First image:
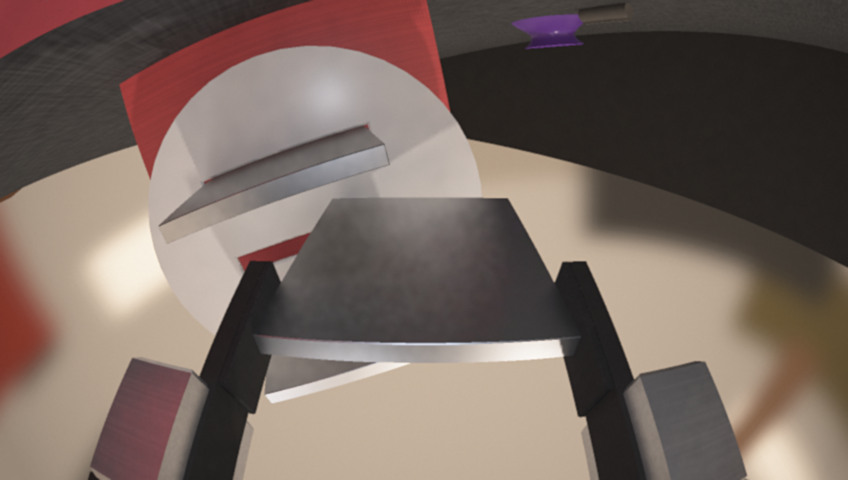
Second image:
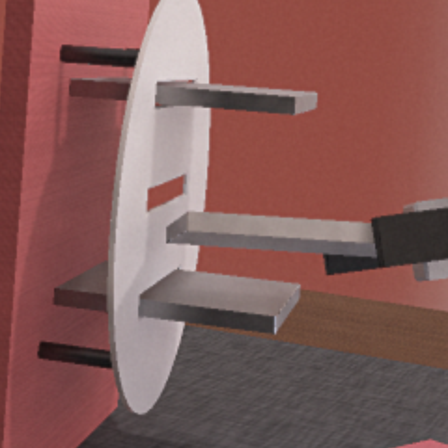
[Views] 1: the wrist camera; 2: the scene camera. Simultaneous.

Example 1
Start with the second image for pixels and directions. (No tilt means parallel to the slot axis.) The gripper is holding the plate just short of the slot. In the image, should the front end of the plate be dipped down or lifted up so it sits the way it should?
up
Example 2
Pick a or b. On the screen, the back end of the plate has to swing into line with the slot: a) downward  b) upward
a
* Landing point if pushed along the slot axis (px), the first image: (412, 195)
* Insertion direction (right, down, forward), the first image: [-0.27, -0.41, 0.87]
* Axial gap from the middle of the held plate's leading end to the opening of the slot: 10.2 mm
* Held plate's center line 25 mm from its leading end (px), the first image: (418, 242)
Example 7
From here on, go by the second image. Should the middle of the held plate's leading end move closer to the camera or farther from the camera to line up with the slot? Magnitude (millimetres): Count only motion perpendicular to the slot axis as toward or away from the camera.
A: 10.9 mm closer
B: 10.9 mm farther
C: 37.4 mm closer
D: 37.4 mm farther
D
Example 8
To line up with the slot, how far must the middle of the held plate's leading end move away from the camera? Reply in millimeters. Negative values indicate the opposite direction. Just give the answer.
37.4
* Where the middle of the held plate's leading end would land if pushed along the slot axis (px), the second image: (138, 224)
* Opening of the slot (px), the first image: (313, 241)
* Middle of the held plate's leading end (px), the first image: (420, 204)
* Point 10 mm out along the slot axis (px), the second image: (202, 196)
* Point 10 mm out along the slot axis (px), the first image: (312, 254)
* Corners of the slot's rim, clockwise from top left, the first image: (236, 258), (390, 207), (394, 224), (244, 273)
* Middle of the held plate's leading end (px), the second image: (175, 228)
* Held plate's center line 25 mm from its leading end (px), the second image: (268, 234)
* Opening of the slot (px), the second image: (169, 192)
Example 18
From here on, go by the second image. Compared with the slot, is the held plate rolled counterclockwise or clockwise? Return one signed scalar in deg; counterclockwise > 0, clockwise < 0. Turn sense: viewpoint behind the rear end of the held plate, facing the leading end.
-12
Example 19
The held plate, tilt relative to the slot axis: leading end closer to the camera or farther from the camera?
Closer
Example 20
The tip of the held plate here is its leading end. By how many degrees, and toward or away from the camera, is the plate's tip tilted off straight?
16 degrees, toward the camera.
